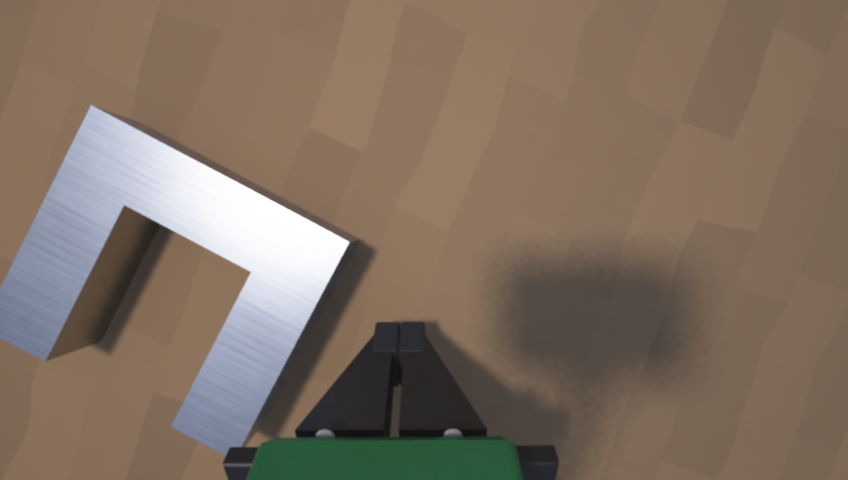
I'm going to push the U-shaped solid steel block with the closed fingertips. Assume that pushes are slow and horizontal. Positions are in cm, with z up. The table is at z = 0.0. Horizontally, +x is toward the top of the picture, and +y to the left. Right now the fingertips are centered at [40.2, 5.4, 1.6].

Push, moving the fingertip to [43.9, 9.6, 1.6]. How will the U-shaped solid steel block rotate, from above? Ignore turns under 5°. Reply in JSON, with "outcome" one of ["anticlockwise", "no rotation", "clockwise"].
{"outcome": "anticlockwise"}

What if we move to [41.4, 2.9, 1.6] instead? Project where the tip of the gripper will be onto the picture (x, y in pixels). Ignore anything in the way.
[464, 310]
